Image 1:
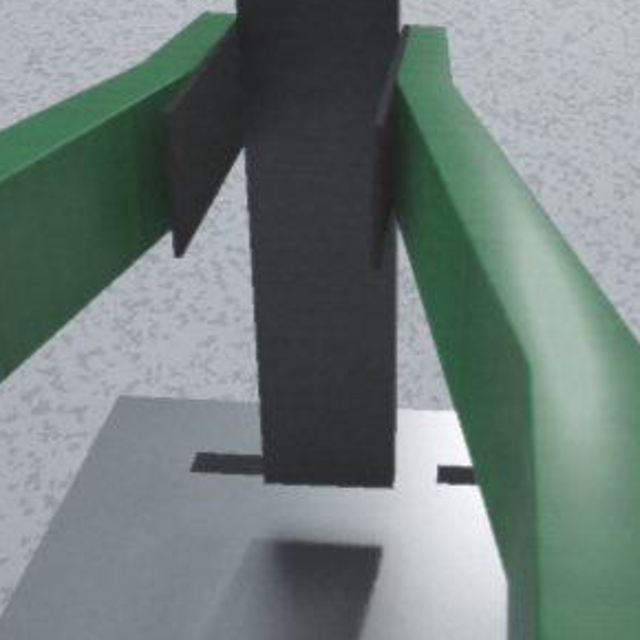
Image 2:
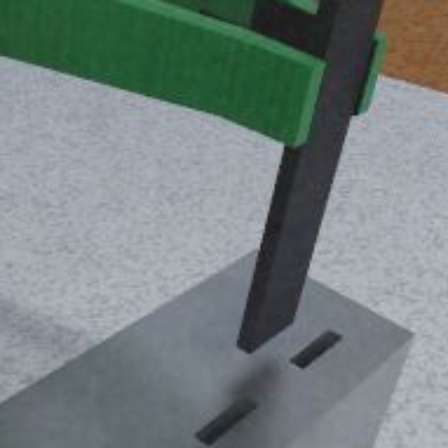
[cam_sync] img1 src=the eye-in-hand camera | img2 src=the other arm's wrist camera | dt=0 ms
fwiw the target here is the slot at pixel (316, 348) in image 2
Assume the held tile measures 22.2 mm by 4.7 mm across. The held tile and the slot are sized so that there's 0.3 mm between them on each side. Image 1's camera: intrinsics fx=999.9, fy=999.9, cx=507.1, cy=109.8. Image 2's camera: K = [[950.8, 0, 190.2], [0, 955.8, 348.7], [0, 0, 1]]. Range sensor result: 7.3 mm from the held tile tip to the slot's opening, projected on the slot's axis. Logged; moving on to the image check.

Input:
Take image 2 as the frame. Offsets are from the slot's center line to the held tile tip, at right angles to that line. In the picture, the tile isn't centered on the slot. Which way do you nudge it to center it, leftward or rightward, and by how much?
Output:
Rightward, 15.2 mm

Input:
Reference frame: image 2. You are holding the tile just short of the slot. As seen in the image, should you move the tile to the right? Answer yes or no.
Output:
Yes

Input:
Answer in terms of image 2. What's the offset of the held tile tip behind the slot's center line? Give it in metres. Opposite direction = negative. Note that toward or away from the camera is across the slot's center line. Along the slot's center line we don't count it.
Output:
-0.0104

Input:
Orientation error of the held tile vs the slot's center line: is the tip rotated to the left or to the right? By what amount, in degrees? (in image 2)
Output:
left, 0.3°

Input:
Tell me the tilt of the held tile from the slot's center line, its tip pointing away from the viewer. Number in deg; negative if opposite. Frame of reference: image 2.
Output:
-0.5
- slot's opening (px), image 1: [254, 465]
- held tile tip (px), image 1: [331, 477]
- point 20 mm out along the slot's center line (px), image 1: [250, 378]
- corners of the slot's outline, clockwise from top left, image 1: [197, 452], [318, 458], [313, 478], [189, 472]
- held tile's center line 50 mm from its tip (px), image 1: [325, 228]
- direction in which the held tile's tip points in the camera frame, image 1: [-0.05, 0.91, 0.40]
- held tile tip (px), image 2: [265, 335]
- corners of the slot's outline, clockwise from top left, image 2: [288, 360], [329, 329], [343, 337], [303, 369]
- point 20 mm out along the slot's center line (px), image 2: [333, 292]
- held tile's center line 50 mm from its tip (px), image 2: [307, 174]
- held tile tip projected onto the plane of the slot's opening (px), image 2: [259, 355]
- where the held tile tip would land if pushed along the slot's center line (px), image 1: [331, 509]

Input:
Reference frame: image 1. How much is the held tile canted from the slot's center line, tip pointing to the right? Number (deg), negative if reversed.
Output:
+0.6
